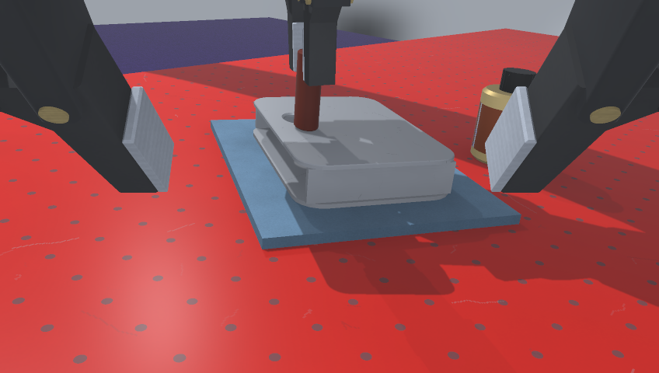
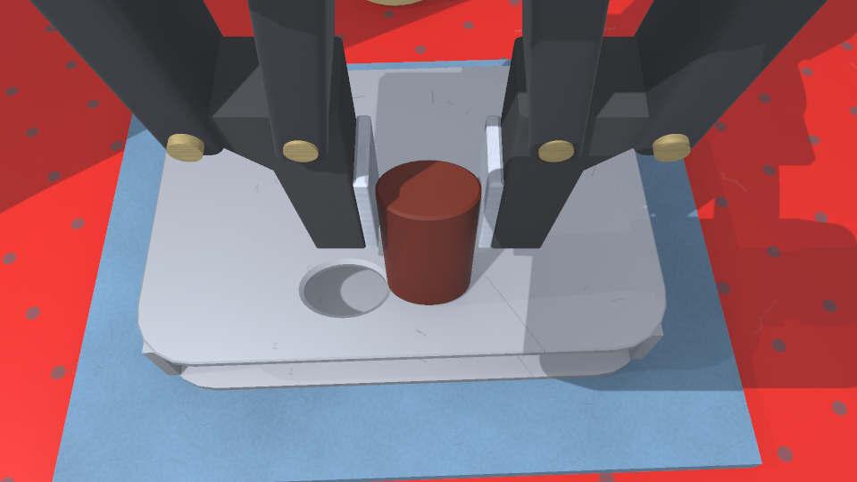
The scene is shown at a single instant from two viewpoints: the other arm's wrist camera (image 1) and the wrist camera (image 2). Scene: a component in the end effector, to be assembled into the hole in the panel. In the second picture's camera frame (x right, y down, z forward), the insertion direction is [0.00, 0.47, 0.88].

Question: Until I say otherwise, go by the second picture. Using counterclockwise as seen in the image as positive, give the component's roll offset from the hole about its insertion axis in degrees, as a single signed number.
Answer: -2
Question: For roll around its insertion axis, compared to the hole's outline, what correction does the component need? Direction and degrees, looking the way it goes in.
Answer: Counterclockwise 2°
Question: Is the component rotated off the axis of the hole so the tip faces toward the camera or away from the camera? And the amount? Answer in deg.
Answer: 0 degrees
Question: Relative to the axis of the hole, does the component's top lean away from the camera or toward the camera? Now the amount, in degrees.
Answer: 0 degrees
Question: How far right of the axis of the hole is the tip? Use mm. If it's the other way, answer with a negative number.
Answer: +18.8
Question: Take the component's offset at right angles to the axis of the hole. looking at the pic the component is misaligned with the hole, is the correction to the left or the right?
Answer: to the left
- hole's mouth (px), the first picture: (295, 117)
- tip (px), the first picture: (305, 126)
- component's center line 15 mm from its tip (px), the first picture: (307, 97)
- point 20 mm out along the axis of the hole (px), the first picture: (297, 82)
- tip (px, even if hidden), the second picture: (428, 280)
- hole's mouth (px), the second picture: (345, 287)
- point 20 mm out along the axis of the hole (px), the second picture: (333, 246)
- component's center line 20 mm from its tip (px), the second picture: (428, 237)
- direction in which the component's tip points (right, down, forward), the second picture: [0.00, 0.47, 0.88]
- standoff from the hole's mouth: 1.2 mm
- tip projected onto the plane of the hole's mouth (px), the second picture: (428, 282)
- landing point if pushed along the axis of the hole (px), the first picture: (305, 128)
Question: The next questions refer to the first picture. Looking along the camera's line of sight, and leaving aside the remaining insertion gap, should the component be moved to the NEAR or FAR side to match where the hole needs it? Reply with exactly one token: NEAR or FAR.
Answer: FAR
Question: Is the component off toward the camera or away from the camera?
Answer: toward the camera
